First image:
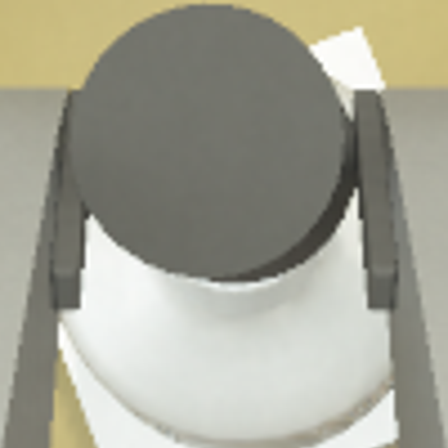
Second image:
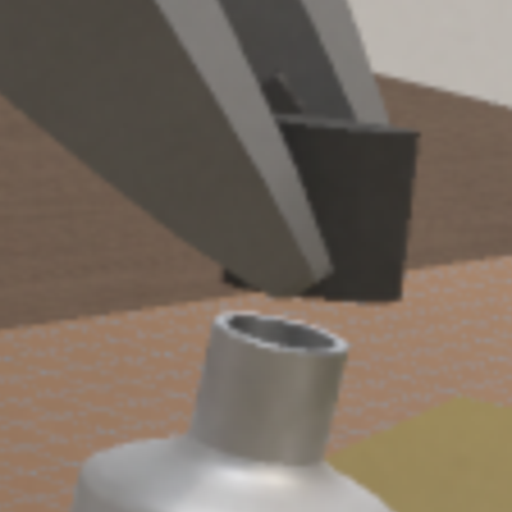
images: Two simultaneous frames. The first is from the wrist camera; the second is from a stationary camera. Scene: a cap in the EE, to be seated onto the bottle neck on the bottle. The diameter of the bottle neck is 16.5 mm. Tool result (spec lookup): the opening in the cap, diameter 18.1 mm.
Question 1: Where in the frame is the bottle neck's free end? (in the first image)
(233, 203)
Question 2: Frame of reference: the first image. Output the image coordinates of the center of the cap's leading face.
(236, 161)
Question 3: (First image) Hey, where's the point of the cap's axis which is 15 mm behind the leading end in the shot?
(214, 145)
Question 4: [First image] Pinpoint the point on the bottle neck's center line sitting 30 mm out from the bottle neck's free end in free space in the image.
(216, 126)
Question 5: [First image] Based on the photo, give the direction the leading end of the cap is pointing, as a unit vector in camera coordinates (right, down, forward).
[0.12, 0.10, 0.99]
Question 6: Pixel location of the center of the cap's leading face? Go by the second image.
(311, 290)
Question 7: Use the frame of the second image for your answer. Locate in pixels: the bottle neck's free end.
(281, 332)
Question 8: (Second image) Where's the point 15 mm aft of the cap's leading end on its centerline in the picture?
(324, 165)
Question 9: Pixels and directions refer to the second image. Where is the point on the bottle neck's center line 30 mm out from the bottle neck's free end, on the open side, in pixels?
(334, 89)
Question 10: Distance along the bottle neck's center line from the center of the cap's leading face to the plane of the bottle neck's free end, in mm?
6 mm
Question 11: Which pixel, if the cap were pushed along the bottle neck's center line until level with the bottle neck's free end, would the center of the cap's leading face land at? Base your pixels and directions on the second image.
(300, 338)
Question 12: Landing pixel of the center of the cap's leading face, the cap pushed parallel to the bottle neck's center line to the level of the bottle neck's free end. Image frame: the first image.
(238, 176)
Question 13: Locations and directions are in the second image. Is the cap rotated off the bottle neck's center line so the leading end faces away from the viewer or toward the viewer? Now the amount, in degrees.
6.2 degrees toward
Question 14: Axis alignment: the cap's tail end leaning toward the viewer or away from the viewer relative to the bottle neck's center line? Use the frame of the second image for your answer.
away
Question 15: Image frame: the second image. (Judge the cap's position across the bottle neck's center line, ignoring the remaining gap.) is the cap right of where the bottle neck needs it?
yes
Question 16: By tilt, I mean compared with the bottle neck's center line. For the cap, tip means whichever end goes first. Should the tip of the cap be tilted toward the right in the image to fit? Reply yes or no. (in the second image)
no
